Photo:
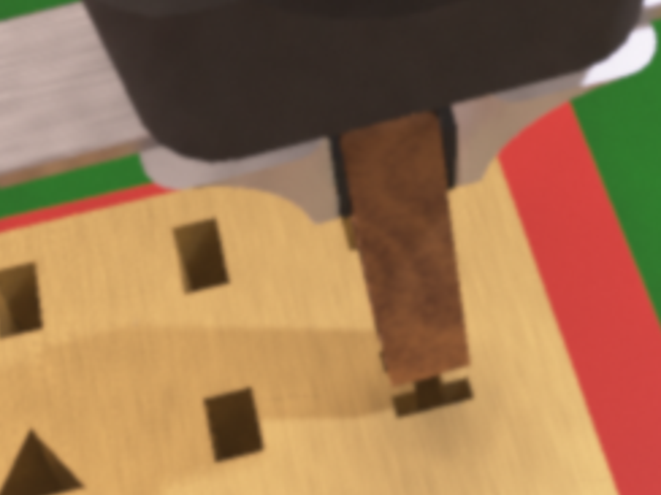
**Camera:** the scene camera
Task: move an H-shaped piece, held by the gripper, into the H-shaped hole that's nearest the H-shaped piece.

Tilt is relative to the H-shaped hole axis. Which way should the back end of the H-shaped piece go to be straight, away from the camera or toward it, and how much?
Away from the camera, 2 degrees.

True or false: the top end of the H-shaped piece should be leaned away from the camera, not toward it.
True
